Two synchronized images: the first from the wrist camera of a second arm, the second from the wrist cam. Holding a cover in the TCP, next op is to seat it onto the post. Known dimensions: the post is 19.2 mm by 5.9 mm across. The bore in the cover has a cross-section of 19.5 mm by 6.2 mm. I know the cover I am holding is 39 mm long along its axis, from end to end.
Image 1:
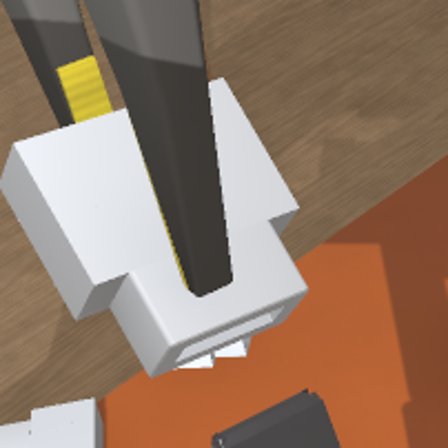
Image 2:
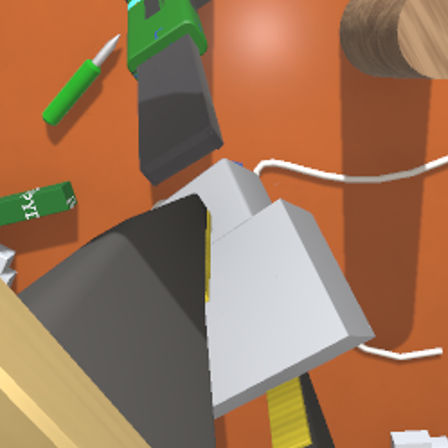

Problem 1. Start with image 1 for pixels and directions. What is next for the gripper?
Swing the cover's back end 8° to the right and 29° nearer to the camera, pivoting on its leading end. Roll it 11° clockwise, as seen from its back end. Shift the cover 2 mm nearer to the camera. Then slide it straight on.
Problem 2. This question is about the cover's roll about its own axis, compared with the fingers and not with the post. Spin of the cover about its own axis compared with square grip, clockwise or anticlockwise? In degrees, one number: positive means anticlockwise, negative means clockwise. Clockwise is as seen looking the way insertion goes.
12
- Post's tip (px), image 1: [263, 413]
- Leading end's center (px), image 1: [230, 334]
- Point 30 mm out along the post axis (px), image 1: [197, 244]
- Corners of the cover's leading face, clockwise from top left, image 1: [171, 346], [311, 288], [283, 322], [148, 380]
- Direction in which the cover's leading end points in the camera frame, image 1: [0.50, 0.86, -0.07]
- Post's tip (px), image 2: [181, 160]
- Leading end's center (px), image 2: [191, 202]
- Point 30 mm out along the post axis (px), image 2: [193, 243]
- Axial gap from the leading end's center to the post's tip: 14 mm
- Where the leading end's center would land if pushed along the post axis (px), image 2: [185, 167]
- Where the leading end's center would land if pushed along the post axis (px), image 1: [260, 410]
